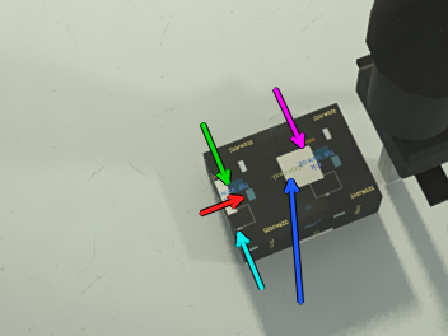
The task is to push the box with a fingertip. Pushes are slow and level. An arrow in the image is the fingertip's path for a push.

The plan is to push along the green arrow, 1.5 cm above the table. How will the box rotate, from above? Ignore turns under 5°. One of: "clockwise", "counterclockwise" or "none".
counterclockwise
